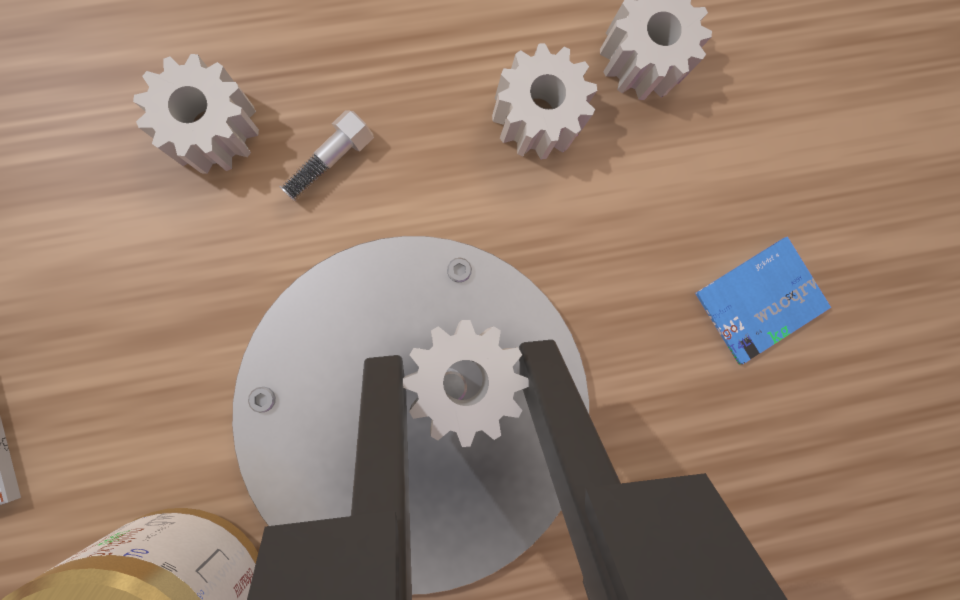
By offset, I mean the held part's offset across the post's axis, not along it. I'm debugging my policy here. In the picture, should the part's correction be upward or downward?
Downward
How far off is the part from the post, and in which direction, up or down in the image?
2.0 mm up
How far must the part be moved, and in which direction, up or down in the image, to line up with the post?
2.0 mm down
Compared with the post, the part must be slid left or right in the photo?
Left
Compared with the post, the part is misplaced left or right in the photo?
Right
